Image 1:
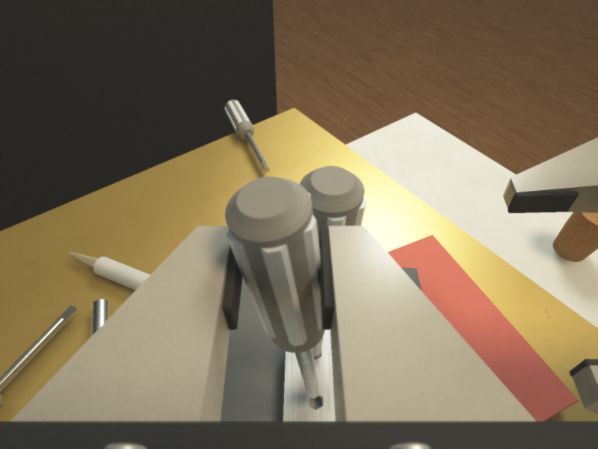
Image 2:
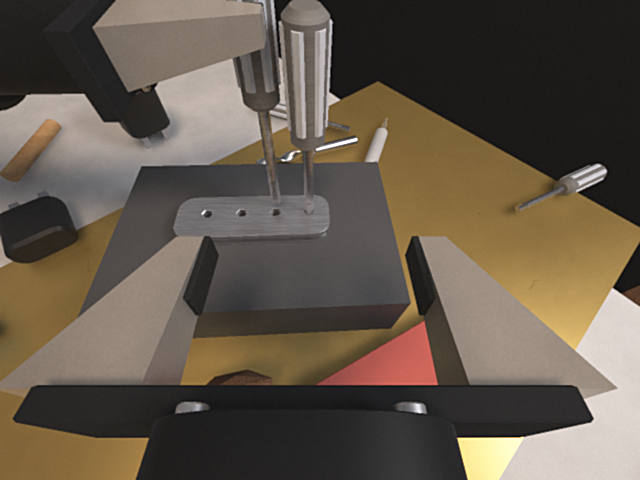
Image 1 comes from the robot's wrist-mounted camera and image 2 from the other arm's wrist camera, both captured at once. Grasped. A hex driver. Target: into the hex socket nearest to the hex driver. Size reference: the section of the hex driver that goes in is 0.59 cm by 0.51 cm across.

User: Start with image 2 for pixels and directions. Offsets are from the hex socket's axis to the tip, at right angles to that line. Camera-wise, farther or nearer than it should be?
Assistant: Farther
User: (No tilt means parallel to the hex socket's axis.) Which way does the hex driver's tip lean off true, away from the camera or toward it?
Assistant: Toward
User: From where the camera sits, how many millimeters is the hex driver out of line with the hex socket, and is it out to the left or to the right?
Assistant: 2 mm, to the right
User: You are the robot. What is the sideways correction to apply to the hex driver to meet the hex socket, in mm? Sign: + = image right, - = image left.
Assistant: -2 mm
